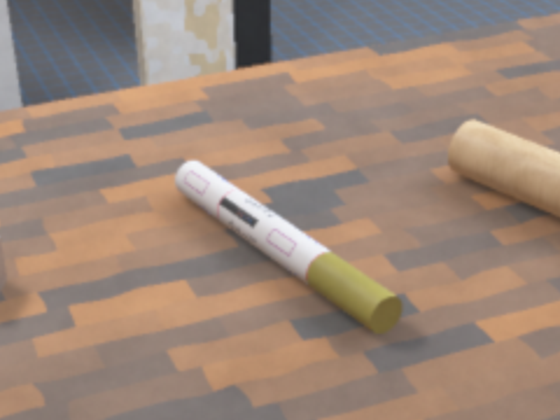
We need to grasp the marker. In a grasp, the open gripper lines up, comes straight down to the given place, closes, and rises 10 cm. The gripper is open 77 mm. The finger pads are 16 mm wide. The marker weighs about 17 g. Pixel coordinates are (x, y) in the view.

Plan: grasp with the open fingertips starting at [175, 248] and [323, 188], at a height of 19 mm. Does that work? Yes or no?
No
